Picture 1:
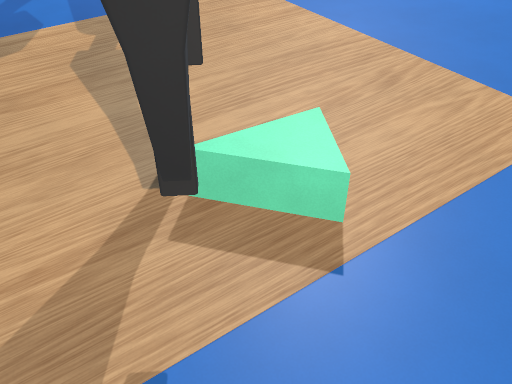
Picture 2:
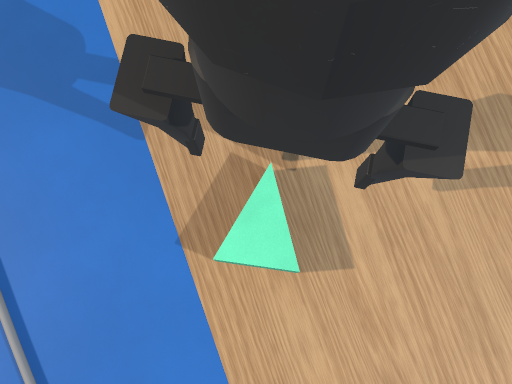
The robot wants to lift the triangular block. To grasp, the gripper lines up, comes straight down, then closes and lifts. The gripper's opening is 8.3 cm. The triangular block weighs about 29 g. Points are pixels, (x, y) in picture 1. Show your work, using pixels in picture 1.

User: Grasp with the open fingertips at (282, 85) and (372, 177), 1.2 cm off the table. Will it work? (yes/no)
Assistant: Way in: clear.
The fingers overlap it by 1.1 cm from their tips.
They only catch its edge, so the first finger pushes it aside.
Answer: no
